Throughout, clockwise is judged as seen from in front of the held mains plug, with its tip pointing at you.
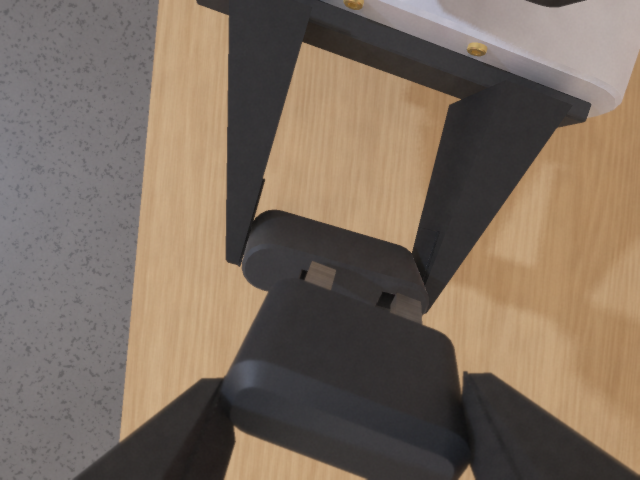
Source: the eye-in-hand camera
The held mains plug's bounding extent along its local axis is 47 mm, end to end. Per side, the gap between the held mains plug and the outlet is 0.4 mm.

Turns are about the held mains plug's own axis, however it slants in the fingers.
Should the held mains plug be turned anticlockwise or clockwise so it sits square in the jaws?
Clockwise
